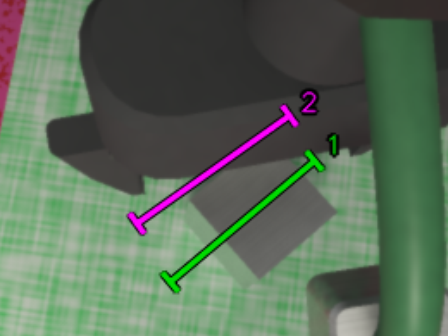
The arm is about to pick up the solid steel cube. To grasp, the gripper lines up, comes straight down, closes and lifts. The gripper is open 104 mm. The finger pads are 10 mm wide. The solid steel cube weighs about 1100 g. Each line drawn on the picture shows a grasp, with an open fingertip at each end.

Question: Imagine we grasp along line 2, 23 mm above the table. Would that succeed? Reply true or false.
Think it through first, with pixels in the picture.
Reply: Open fingertips: [137, 223] and [289, 115]
Way in: clear.
Between the pads: nothing. They close 2 mm to the side of it.
Answer: false
